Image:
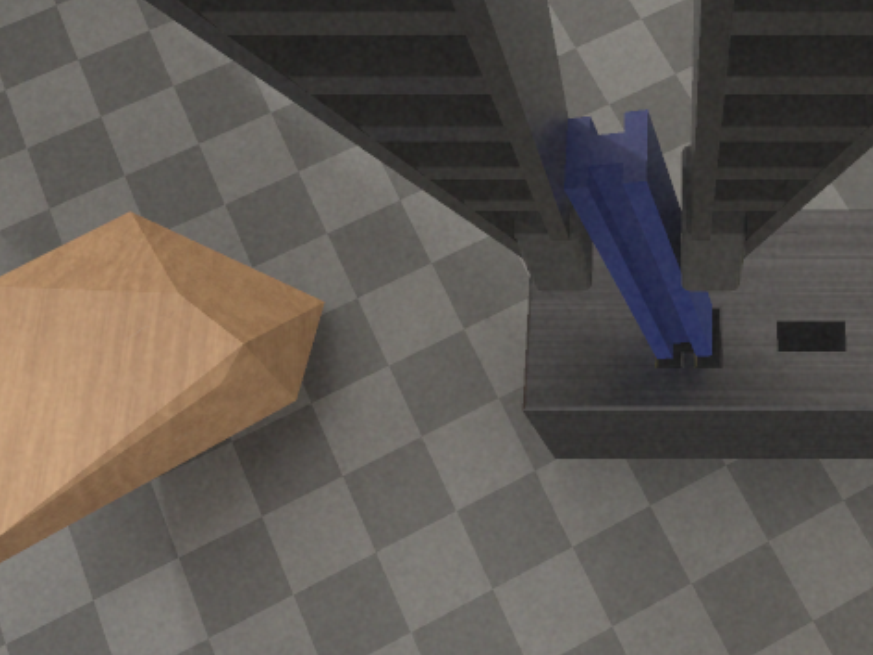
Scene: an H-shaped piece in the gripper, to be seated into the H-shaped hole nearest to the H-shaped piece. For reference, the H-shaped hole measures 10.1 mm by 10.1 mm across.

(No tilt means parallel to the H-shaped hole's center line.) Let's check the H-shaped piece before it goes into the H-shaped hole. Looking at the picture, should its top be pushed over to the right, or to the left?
Right
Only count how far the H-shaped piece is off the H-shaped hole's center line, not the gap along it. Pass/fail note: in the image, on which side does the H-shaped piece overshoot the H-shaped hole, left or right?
Left
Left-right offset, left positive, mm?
0.7 mm
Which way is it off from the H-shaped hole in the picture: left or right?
Left
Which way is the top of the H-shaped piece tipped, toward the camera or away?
away
